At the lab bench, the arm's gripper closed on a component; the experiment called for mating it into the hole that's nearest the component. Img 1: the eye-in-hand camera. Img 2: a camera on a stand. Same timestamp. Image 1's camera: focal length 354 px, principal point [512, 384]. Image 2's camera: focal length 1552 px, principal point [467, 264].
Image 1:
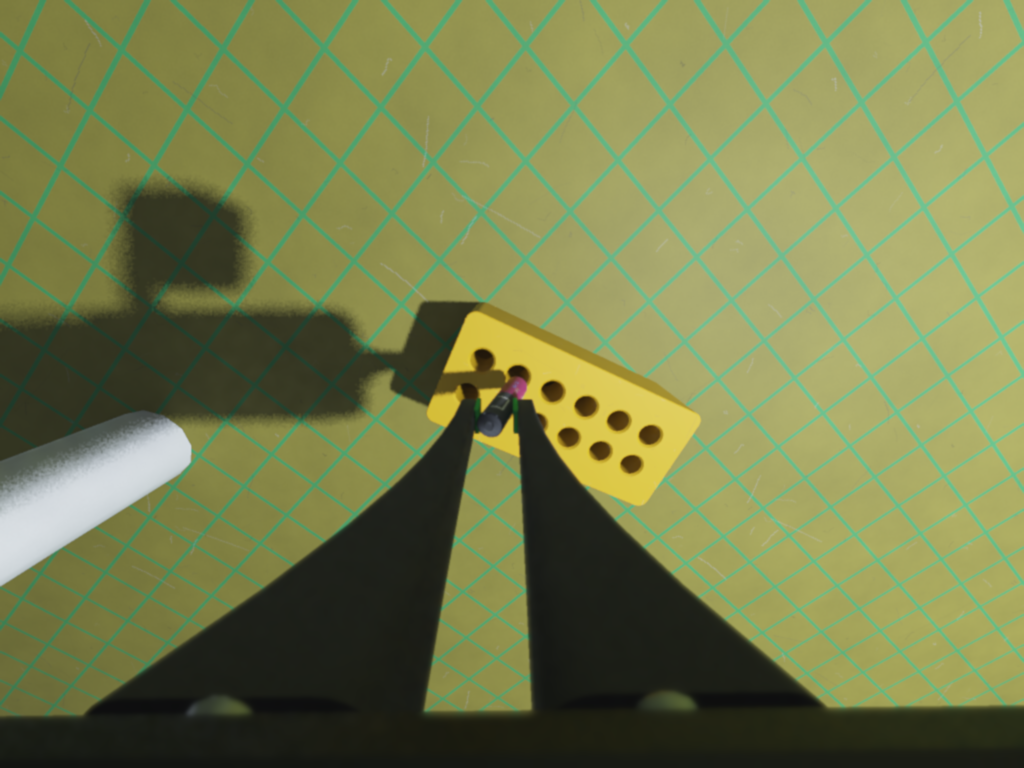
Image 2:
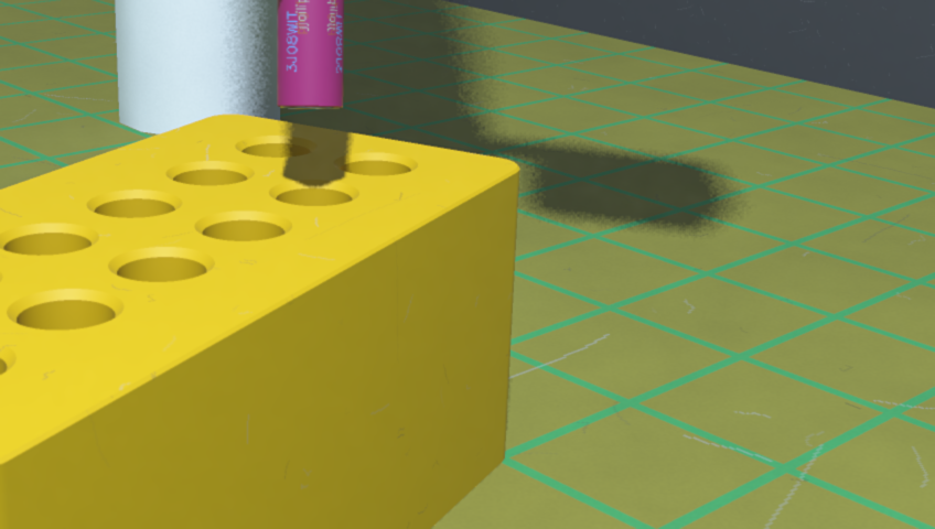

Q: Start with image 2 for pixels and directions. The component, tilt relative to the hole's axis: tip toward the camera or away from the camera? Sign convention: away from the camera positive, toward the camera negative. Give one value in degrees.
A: -15
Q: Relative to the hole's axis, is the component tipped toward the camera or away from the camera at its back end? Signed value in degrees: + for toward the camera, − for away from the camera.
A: -15
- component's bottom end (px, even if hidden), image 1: [516, 386]
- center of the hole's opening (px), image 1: [517, 376]
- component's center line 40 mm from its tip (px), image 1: [492, 420]
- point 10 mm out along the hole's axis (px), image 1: [518, 382]
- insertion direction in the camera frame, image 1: [-0.01, -0.31, 0.95]
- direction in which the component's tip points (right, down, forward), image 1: [0.25, -0.32, 0.91]
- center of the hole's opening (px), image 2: [314, 192]
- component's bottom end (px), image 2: [310, 108]
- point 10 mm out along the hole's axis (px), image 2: [314, 132]
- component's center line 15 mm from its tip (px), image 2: [310, 13]
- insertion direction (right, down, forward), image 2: [-0.04, 0.94, 0.34]
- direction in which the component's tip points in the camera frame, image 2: [-0.01, 1.00, 0.09]
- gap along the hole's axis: 14 mm
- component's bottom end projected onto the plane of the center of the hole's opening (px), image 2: [309, 191]
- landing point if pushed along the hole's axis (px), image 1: [516, 378]
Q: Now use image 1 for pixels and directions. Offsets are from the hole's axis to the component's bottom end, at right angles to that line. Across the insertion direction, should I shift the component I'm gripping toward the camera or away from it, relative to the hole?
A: I should shift it toward the camera.
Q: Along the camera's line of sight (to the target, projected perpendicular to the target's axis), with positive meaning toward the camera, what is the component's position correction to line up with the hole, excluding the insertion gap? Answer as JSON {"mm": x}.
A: {"mm": 1}
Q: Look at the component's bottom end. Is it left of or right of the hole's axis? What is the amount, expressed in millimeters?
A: left, 1 mm
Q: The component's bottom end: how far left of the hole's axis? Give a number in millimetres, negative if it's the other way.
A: 1
